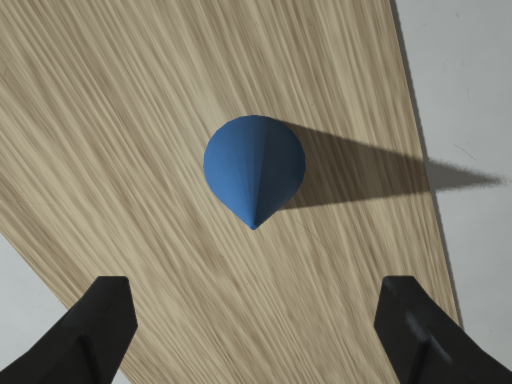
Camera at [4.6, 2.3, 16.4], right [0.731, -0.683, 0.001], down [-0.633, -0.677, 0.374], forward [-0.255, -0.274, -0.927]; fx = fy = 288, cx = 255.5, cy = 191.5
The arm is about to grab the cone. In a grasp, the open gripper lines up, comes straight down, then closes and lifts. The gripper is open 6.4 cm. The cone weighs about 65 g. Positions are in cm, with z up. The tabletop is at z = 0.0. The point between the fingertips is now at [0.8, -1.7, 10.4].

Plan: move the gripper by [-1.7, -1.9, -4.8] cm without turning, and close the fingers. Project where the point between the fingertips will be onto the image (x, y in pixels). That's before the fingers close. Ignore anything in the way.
[257, 269]

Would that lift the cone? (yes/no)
no
